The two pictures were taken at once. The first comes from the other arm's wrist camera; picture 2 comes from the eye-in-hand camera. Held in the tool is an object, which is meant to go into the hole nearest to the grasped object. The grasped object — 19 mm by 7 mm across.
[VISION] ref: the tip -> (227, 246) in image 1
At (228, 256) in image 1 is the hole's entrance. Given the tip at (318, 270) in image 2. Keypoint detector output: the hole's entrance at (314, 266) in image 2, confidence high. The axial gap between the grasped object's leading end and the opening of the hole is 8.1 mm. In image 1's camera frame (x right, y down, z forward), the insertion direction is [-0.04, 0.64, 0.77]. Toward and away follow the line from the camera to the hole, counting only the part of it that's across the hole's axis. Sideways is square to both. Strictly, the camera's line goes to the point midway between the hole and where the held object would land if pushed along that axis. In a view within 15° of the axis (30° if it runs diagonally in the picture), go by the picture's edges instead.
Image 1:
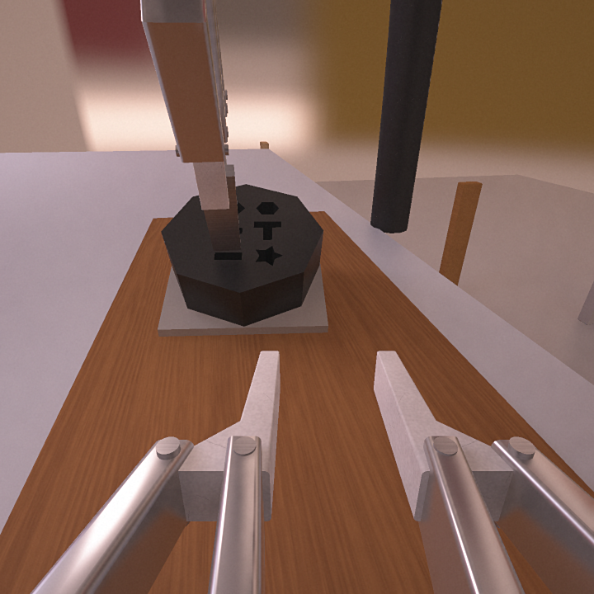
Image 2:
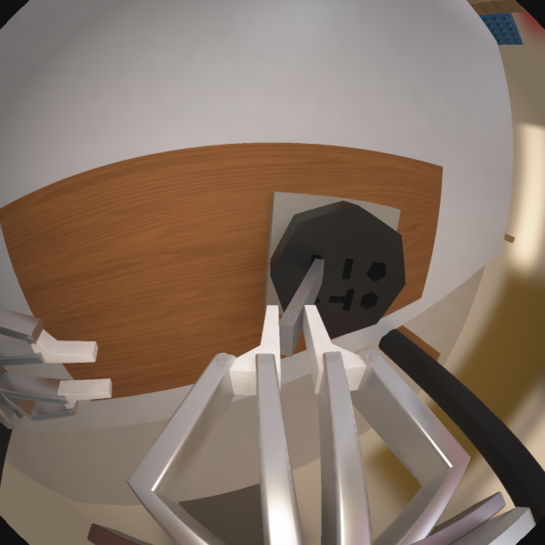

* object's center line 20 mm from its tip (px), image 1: (224, 232)
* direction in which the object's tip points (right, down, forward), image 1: [-0.10, 0.32, 0.94]
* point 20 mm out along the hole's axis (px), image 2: (319, 277)
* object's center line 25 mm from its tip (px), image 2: (312, 285)
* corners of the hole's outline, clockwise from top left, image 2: (311, 254), (321, 255), (317, 278), (308, 277)
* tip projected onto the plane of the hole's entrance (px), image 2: (316, 266)
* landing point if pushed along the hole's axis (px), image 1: (228, 254)
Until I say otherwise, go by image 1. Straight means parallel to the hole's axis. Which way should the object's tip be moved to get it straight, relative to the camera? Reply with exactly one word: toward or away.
toward
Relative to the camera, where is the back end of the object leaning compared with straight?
Toward the camera
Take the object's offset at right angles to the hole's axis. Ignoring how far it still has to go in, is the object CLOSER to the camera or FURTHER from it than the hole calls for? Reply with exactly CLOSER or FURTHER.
FURTHER
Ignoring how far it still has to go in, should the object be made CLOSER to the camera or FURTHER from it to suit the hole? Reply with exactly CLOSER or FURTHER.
CLOSER
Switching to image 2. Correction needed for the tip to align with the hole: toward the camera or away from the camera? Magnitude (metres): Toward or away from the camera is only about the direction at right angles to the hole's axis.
0.0009 m toward
